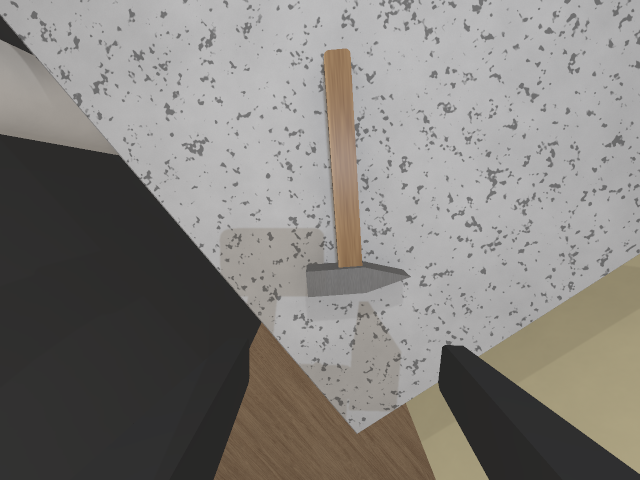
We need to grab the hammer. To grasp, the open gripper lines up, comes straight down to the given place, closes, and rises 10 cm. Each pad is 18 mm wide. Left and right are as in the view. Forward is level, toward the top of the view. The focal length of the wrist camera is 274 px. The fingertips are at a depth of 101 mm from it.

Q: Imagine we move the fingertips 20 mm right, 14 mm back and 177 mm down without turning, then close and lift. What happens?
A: A finger hits the hammer on the way in.

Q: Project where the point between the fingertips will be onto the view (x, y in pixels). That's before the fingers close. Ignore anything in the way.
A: (349, 267)

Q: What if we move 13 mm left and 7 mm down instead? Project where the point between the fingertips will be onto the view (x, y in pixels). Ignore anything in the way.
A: (309, 349)

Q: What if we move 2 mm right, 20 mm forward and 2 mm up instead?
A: (351, 312)

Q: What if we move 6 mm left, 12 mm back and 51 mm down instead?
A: (326, 325)

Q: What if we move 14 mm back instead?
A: (344, 395)
